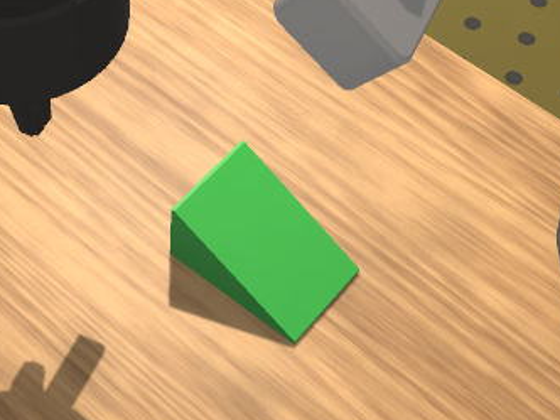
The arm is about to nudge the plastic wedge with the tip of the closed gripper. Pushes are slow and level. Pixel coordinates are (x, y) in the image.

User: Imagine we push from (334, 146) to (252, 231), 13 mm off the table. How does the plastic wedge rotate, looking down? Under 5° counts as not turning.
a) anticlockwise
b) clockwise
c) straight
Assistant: c
